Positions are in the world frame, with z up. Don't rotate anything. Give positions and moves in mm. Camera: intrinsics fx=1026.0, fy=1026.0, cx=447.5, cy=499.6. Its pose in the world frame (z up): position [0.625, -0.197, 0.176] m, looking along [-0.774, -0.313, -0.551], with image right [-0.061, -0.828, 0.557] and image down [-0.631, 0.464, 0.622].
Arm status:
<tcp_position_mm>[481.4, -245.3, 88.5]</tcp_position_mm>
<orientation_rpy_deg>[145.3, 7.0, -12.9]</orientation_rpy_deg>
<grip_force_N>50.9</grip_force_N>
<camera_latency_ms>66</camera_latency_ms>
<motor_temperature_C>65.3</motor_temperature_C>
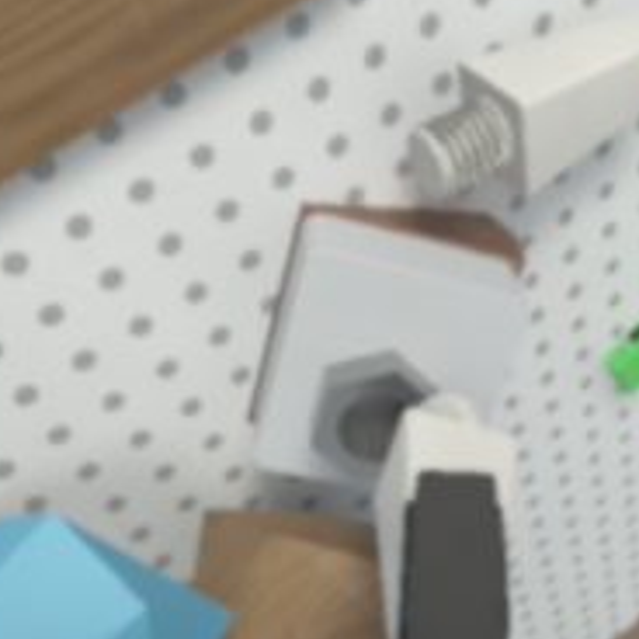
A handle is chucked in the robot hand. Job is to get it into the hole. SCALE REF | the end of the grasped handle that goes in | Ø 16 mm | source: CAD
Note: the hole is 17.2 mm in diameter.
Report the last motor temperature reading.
65.3 C
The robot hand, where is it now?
[481.4, -245.3, 88.5]
